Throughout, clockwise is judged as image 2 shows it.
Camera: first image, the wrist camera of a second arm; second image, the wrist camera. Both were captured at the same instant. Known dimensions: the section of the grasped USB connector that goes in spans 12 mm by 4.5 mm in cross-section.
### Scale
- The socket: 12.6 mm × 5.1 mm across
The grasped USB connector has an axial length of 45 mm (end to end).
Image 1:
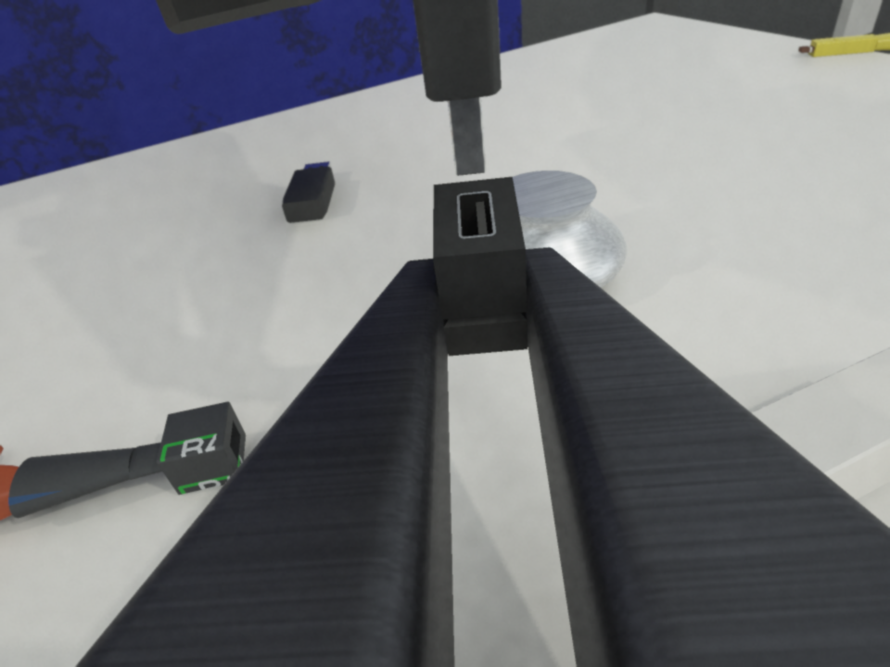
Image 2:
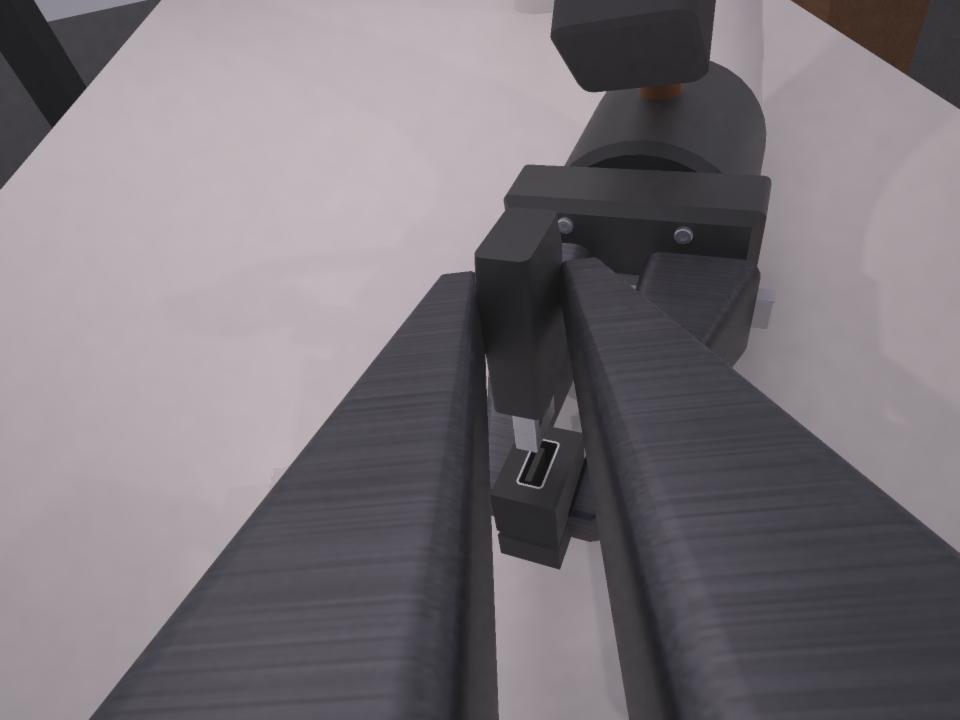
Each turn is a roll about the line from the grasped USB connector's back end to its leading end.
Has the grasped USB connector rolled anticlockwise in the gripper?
no

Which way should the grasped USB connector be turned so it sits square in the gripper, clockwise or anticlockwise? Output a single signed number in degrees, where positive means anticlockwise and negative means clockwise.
23
